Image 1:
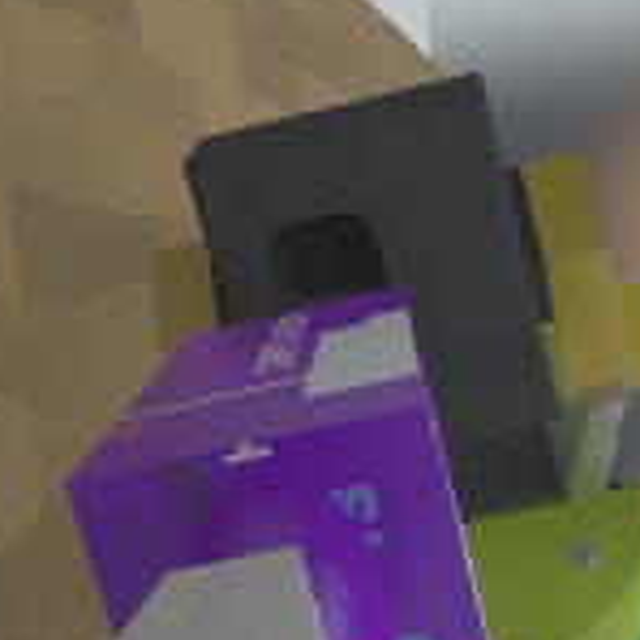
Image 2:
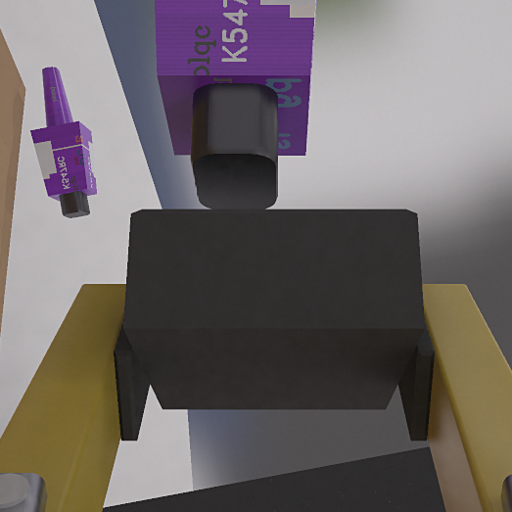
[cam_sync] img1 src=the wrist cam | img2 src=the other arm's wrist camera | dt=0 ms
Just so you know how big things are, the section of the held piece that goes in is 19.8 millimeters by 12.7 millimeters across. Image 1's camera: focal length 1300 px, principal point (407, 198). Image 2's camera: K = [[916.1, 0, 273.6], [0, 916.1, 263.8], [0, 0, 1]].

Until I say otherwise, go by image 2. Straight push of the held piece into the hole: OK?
Not yet. Move the held piece 1.3 mm right and 4.8 mm farther from the camera. Then push it straight in.
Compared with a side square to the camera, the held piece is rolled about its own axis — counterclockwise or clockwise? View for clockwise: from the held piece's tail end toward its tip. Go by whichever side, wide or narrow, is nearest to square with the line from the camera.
Clockwise
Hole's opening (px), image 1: (335, 297)
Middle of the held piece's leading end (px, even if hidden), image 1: (330, 374)
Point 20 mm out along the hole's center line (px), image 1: (324, 358)
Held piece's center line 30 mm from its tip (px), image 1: (311, 504)
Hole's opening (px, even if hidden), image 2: (242, 270)
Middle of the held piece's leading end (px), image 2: (235, 183)
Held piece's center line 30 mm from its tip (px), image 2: (239, 18)
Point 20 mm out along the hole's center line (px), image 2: (244, 153)
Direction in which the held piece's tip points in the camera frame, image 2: [0.00, 0.93, -0.37]
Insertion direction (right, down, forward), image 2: [0.00, 0.92, -0.38]
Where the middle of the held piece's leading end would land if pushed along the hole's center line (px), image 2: (234, 258)
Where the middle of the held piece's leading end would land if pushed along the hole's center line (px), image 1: (337, 336)
